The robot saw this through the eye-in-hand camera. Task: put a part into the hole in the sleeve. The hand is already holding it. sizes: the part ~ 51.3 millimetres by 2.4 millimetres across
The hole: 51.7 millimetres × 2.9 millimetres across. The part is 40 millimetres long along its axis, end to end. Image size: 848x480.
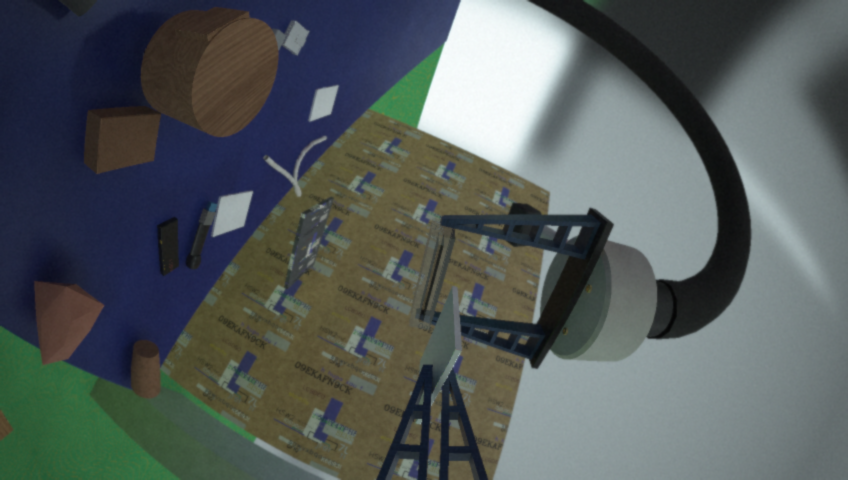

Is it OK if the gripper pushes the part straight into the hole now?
No. Roll the part 5 degrees counterclockwise, as seen from its rear end. Shift the part 5 mm left and 6 mm closer to the camera. Then push it straight in.
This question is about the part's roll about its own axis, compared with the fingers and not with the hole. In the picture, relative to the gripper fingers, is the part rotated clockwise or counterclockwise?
It's rotated clockwise.
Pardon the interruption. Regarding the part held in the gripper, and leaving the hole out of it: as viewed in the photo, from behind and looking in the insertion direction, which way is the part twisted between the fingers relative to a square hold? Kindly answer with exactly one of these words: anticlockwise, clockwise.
clockwise
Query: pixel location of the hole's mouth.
(430, 286)
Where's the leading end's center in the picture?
(437, 327)
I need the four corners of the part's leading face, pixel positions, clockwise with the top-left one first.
(452, 285), (457, 286), (424, 362), (420, 361)
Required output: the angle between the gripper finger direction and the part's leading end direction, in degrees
5 degrees
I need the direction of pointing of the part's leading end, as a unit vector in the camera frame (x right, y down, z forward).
[0.05, -0.43, 0.90]
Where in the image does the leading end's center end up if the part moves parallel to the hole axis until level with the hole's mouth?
(438, 296)
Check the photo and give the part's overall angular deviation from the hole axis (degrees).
1 degree
